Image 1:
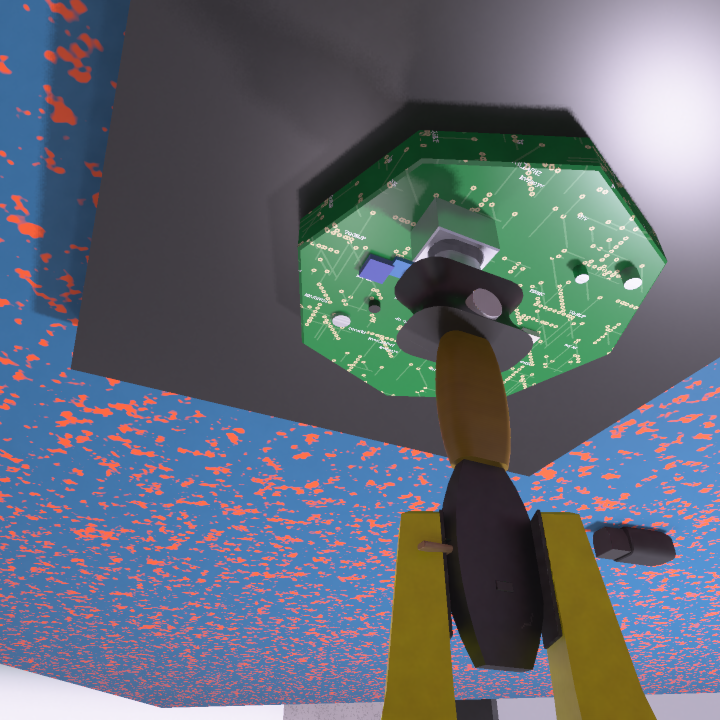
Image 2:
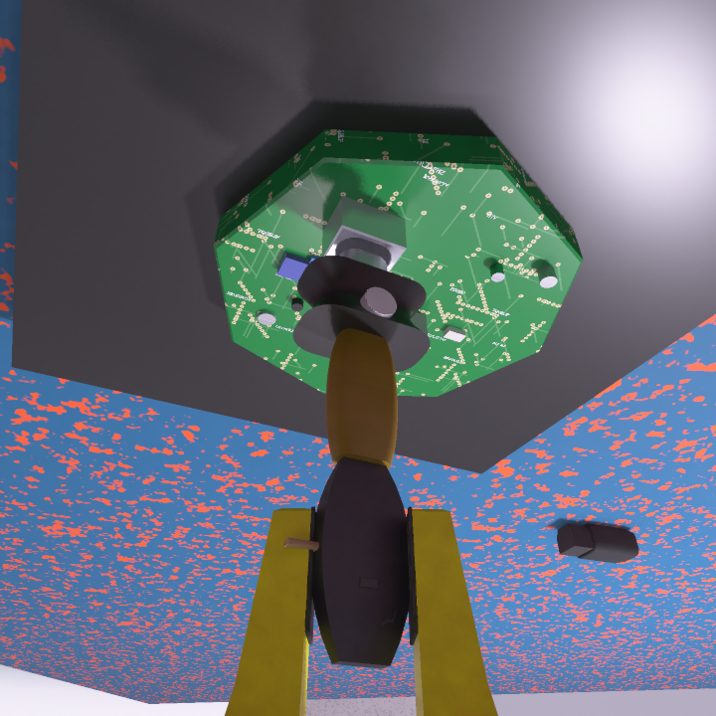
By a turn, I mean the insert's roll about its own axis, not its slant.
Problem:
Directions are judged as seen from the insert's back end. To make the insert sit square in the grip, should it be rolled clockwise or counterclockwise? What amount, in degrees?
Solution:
counterclockwise, 25 degrees
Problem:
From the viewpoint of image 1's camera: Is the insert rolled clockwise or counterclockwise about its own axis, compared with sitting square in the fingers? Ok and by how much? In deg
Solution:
clockwise, 25 degrees
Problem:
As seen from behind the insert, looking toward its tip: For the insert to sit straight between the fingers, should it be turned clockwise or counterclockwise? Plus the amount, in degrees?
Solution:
counterclockwise, 25 degrees
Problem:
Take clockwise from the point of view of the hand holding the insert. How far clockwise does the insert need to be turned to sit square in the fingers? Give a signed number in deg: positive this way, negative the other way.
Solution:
-25
